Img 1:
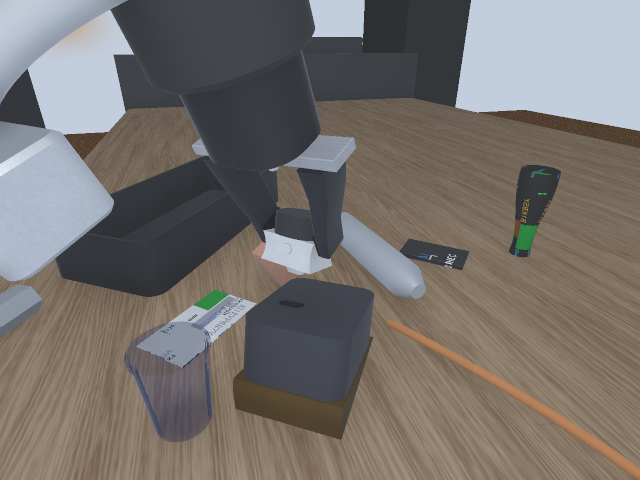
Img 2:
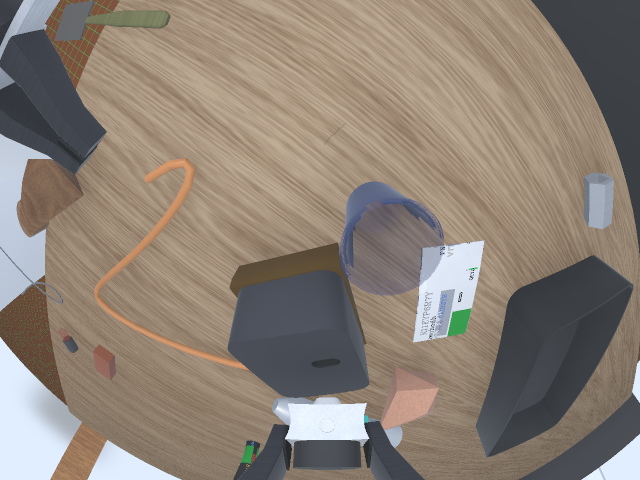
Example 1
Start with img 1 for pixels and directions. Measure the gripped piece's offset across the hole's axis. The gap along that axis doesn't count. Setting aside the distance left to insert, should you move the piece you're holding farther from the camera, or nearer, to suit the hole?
Nearer
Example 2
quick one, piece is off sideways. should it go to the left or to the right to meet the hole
to the left
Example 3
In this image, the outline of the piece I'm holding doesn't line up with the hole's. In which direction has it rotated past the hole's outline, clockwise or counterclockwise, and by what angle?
Clockwise, 14.8°.
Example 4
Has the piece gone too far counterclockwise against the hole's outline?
No
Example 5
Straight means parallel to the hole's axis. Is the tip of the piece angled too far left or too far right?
Too far left
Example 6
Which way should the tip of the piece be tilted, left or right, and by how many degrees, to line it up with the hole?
Right, 2.3 degrees
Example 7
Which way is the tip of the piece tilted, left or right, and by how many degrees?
Left, 2.3 degrees
